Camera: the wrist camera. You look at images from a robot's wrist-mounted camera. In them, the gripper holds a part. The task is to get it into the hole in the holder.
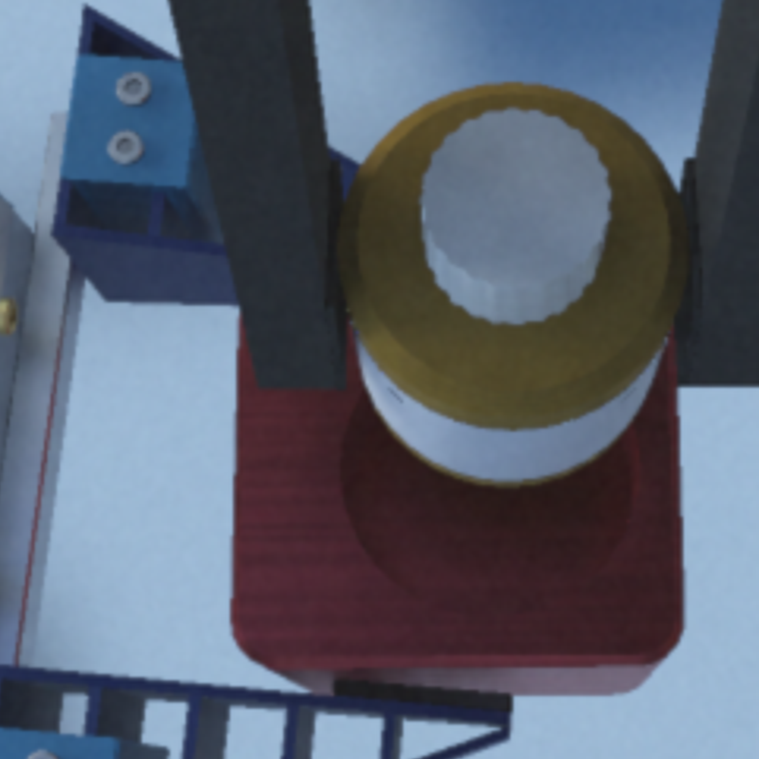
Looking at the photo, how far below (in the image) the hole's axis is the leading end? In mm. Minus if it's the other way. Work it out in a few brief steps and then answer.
Leading end at [507, 345], hole at [489, 466]
Gap along the axis ≈ 10.7 mm
Pushed straight in, it lands at [508, 366]
Its miss has a component of 99.3 px toward the top of the picture
Scale that way ≈ 8.22 px/mm
Offset = 99.3 / 8.22 = 12.1 mm
=> -12.1
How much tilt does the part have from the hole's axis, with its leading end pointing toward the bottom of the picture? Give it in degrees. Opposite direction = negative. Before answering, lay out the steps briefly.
Leading end at [507, 345]
50 mm back along its center line: [515, 202]
If it were straight, that would be at [500, 211]
The difference has a component of 9.3 px toward the top of the picture
At about 10.74 px/mm, that's 9.3 / 10.74 = 0.9 mm
Its rear end leans asin(0.9 / 50) = 1° that way, so its leading end points toward the bottom of the picture
=> 1
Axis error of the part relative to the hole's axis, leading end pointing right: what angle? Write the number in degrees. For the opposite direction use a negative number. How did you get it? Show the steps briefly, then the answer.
Leading end at [507, 345]
50 mm back along its center line: [515, 202]
If it were straight, that would be at [500, 211]
The difference has a component of 14.9 px right
At about 11.26 px/mm, that's 14.9 / 11.26 = 1.3 mm
Its rear end leans asin(1.3 / 50) = 1° that way, so its leading end points left
=> -1
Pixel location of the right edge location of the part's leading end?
[635, 345]
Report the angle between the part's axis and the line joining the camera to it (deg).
15 degrees
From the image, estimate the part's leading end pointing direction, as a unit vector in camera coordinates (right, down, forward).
[0.01, 0.25, 0.97]
